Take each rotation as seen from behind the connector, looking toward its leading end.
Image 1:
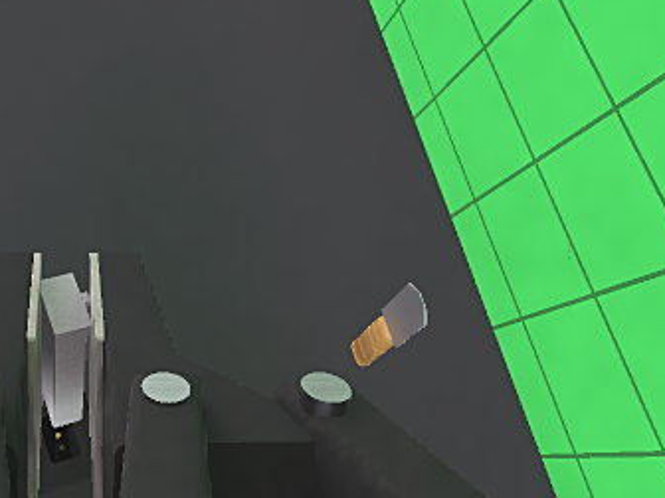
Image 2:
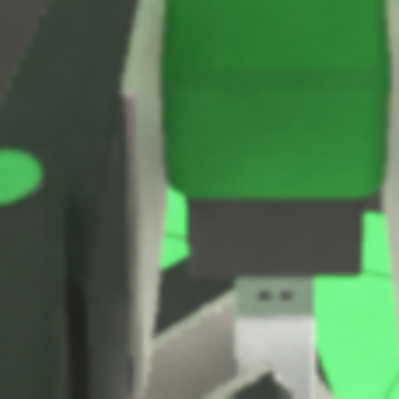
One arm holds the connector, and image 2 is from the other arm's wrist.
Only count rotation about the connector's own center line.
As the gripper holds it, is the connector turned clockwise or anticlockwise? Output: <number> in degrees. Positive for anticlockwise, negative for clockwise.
17
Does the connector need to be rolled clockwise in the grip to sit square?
Yes
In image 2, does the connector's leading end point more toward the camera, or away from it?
Toward
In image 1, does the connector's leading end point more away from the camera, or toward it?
Away
